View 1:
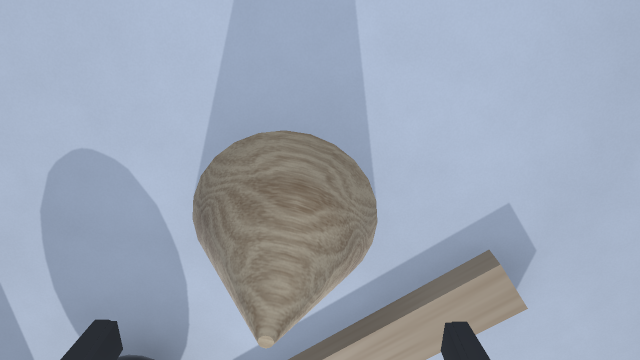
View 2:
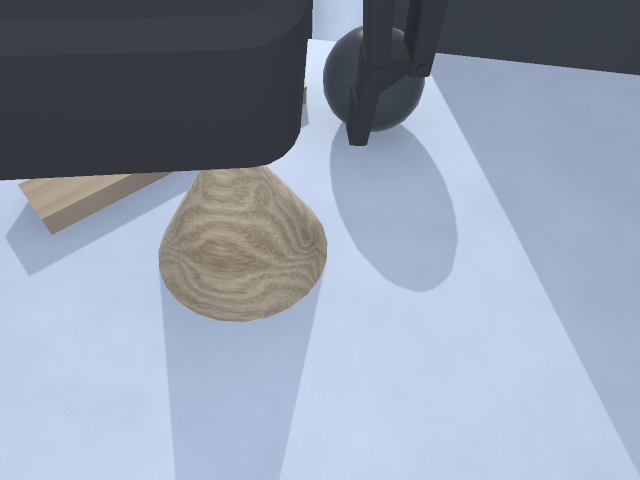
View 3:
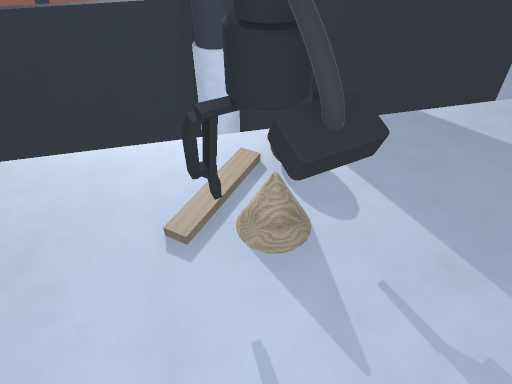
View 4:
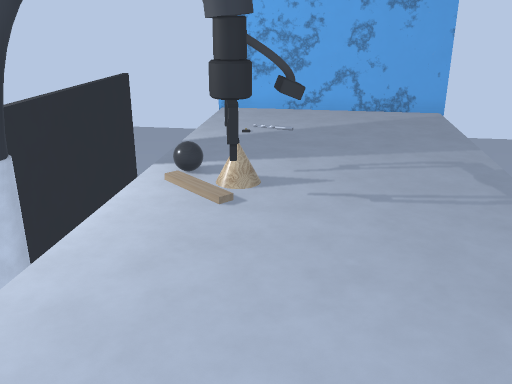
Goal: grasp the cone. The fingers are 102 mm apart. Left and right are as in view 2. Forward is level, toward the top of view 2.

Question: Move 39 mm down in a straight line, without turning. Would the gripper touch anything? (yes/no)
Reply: no
